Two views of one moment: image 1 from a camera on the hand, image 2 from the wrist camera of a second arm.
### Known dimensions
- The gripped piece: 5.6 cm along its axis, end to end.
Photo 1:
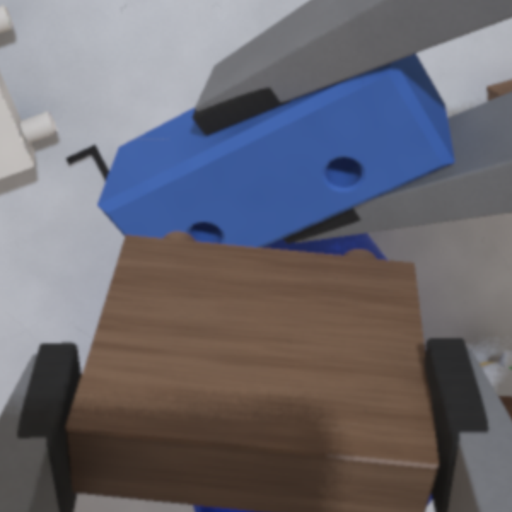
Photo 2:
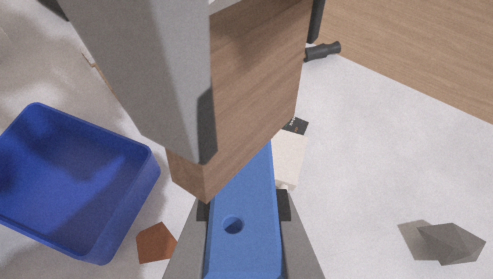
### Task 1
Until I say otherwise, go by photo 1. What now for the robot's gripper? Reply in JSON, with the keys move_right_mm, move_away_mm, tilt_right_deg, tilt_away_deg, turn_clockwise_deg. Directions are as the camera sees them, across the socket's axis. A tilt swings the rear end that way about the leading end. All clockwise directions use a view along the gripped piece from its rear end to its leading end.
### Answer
{"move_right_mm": -0.4, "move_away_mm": 3.9, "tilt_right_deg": -1, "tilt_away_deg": 2, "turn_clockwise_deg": -36}
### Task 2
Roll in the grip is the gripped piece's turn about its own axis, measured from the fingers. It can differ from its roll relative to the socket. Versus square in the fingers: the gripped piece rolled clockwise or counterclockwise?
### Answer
Clockwise
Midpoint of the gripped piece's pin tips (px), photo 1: x=268, y=253
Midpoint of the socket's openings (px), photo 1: x=272, y=207
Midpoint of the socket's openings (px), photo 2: x=233, y=188
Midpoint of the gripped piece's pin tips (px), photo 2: x=239, y=159
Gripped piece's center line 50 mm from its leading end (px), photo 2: x=241, y=38
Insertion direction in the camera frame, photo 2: [0.00, 0.75, 0.66]
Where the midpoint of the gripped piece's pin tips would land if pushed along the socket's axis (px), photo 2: x=240, y=193
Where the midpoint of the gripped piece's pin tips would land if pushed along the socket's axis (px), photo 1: x=275, y=193
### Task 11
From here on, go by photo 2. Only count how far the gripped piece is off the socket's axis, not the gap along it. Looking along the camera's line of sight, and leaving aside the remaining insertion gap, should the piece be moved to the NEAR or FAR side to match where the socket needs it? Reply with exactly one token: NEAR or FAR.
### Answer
FAR
